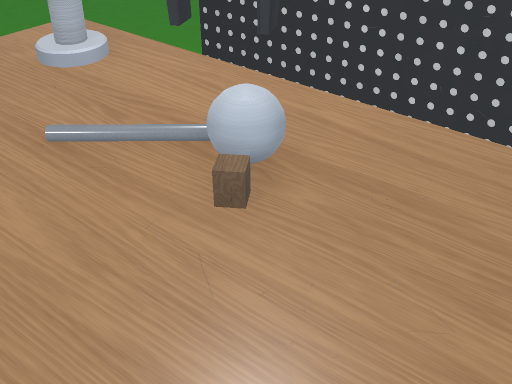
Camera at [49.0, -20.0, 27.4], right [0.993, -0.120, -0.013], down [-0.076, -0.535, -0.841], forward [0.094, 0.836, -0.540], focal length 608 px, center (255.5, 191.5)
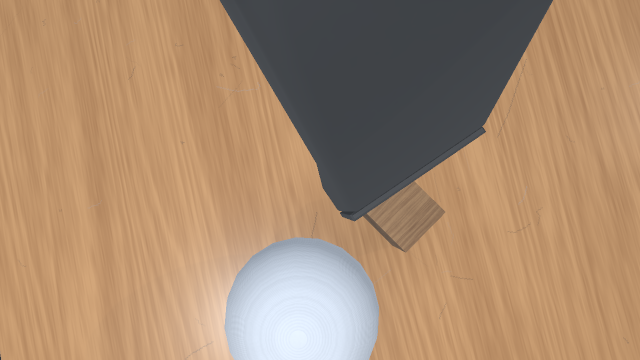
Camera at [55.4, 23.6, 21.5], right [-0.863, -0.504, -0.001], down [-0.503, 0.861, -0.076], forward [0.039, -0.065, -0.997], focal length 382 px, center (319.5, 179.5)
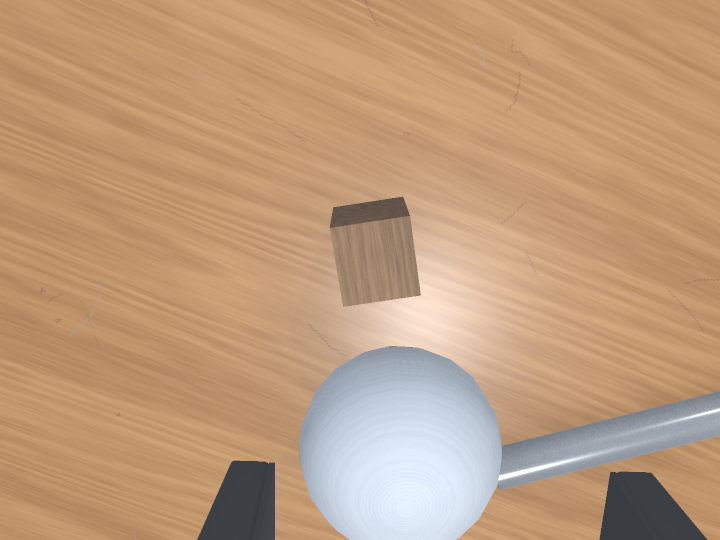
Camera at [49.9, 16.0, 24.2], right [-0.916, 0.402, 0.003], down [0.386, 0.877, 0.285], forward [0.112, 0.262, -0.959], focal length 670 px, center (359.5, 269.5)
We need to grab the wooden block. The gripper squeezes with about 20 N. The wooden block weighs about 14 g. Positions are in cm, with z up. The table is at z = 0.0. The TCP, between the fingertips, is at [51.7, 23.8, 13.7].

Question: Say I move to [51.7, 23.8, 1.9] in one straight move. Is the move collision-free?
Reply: Yes.
